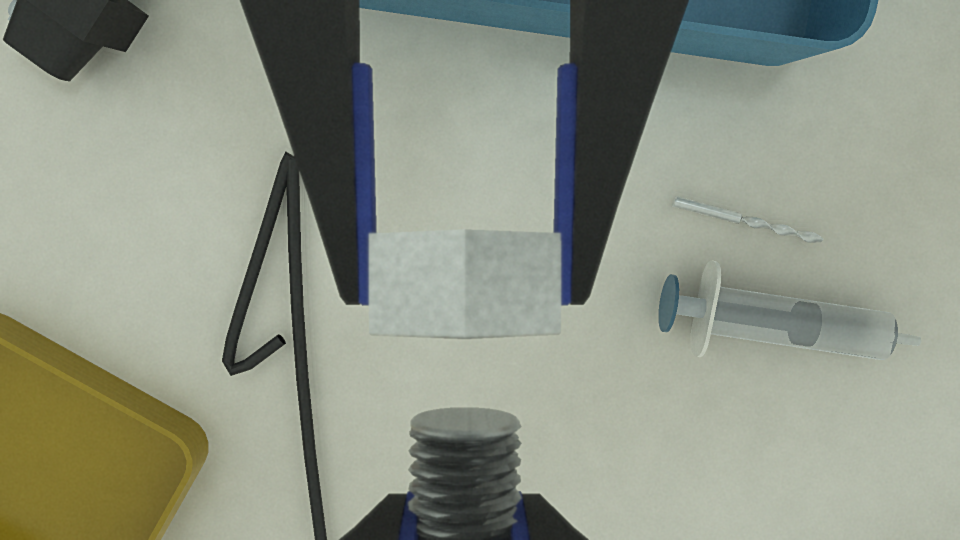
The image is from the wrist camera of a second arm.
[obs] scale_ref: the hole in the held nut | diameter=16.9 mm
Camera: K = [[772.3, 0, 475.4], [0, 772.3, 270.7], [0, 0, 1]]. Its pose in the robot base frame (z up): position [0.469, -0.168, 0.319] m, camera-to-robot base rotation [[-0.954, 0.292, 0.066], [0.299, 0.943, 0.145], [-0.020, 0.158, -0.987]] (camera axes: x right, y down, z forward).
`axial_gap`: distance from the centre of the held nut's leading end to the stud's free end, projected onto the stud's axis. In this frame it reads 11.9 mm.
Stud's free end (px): [465, 418]
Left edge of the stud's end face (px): [413, 418]
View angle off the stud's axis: 77.1°
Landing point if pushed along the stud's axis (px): [464, 414]
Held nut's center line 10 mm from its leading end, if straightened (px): [465, 261]
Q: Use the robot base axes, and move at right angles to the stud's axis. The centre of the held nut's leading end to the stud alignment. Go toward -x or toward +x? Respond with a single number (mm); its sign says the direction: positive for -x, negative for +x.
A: 0.2
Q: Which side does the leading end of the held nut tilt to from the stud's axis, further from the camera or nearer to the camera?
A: Nearer
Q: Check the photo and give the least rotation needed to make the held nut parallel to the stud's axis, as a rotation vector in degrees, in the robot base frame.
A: [-3, 1, -1]
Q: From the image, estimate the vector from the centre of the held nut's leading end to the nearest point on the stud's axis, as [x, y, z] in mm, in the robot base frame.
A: [-0.2, -0.3, 2.6]
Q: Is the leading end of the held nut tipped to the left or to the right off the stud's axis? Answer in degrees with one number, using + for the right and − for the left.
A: 0.5
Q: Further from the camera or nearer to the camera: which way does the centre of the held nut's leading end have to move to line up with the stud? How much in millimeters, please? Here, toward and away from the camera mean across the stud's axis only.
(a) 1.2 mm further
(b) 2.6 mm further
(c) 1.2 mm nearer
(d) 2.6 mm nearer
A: d
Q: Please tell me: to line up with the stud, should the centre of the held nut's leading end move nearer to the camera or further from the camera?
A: Nearer
